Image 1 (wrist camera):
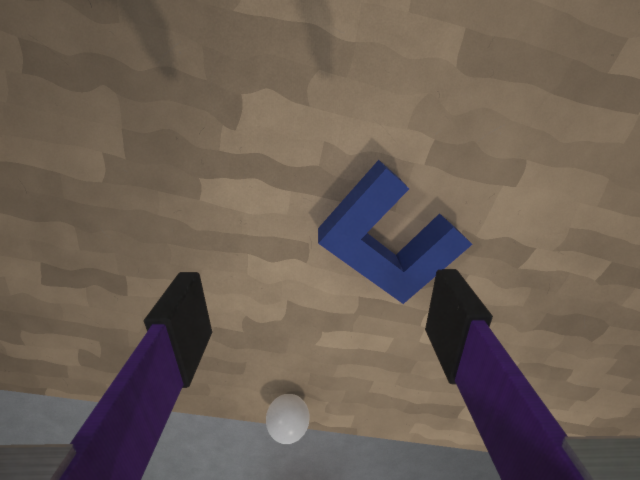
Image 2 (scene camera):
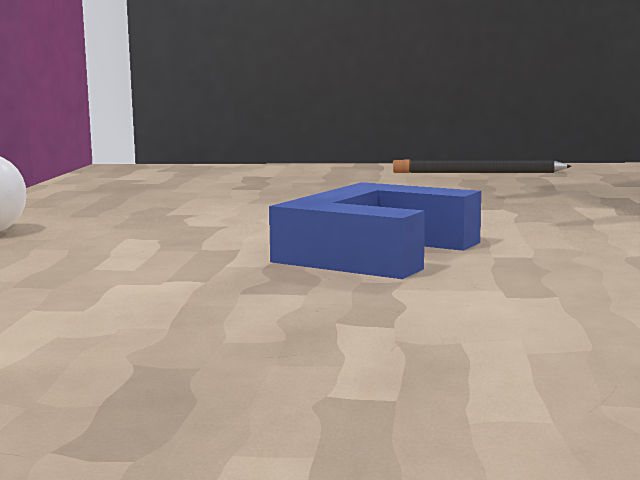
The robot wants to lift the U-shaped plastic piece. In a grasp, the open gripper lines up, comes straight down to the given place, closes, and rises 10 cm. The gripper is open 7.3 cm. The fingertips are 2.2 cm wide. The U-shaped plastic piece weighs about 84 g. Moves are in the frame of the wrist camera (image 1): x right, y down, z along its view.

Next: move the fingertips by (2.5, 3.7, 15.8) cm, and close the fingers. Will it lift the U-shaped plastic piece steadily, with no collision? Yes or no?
No

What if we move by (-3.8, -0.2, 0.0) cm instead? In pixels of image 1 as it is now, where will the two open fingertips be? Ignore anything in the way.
(90, 297) and (314, 294)

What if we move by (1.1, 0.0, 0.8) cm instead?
(247, 299) and (454, 296)

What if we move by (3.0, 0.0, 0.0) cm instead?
(298, 303) and (520, 301)

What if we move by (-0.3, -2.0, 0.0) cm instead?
(198, 243) and (421, 241)
